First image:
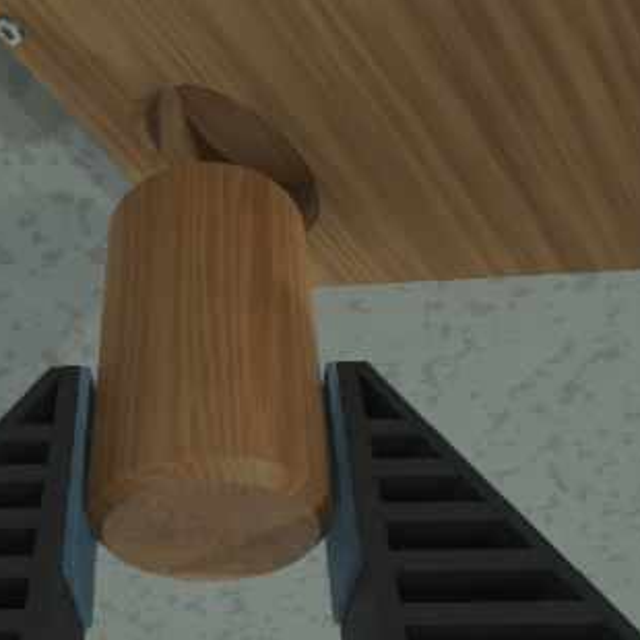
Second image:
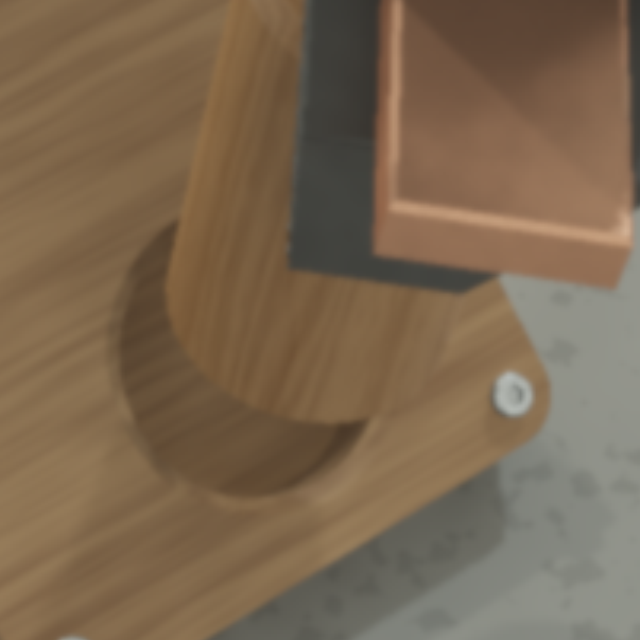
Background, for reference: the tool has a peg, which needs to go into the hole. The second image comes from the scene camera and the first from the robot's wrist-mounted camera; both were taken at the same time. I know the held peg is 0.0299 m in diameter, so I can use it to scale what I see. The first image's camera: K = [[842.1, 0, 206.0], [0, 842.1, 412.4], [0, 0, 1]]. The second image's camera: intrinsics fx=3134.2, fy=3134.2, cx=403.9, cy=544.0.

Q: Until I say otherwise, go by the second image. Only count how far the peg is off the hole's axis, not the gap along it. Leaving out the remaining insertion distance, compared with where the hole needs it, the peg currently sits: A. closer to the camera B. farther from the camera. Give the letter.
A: B

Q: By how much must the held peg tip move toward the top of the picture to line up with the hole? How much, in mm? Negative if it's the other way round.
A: -2.7

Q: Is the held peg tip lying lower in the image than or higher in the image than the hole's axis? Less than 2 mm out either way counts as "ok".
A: higher
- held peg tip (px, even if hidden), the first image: [206, 232]
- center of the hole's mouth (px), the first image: [222, 169]
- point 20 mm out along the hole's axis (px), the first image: [160, 267]
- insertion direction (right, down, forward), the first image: [0.48, -0.83, 0.29]
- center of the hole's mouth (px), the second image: [259, 357]
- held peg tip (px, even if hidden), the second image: [305, 318]
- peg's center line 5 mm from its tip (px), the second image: [314, 288]
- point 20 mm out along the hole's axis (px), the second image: [327, 339]
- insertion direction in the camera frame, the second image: [-0.39, 0.03, 0.92]
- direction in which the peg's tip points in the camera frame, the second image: [-0.20, 0.56, 0.80]
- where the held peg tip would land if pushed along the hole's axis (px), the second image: [267, 328]
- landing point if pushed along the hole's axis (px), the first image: [240, 178]

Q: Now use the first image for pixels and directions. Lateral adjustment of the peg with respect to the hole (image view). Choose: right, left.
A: Left

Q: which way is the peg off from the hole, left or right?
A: right
